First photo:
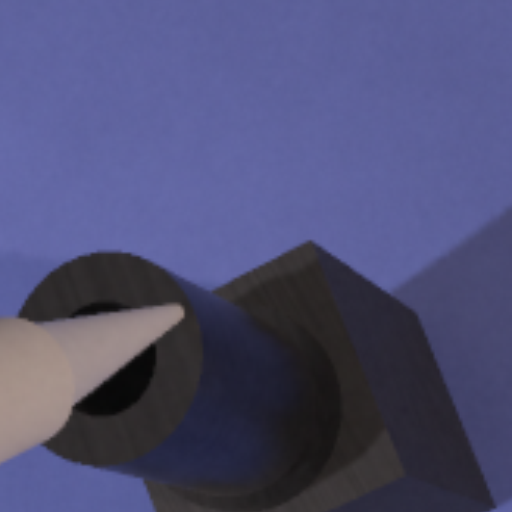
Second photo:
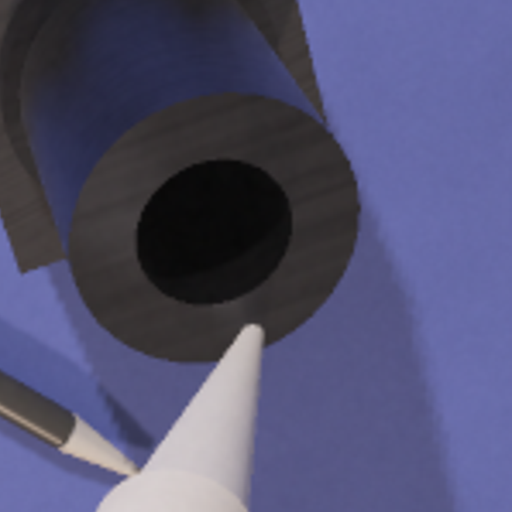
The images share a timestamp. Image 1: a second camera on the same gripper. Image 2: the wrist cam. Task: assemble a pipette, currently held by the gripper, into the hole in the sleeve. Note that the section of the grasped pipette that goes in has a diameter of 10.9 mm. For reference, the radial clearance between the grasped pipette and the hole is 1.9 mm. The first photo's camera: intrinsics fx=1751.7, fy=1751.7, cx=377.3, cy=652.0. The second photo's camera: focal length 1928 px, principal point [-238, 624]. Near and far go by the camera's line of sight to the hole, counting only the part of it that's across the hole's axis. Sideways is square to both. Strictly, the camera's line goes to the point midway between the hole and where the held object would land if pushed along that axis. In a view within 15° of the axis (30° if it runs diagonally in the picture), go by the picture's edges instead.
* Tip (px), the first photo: [175, 312]
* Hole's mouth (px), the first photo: [103, 358]
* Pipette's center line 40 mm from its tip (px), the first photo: [26, 376]
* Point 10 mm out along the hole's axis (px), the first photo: [66, 345]
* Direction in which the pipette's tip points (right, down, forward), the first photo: [0.29, -0.34, 0.90]
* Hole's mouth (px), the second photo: [213, 233]
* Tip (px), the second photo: [252, 335]
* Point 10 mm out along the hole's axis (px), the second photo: [235, 276]
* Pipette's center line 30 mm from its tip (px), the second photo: [200, 473]
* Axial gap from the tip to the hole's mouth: 1 mm
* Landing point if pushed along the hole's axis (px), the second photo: [251, 333]
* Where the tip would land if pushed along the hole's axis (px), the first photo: [177, 313]

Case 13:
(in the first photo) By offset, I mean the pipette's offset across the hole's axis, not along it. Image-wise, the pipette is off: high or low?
High

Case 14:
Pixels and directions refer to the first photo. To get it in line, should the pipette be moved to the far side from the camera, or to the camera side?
To the far side from the camera, 7 mm.

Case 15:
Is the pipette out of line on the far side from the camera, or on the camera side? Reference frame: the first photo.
On the camera side, 7 mm.

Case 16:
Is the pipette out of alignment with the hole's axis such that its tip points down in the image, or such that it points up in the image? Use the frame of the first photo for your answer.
Up

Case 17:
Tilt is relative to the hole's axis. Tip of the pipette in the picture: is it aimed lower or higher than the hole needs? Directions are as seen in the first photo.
higher
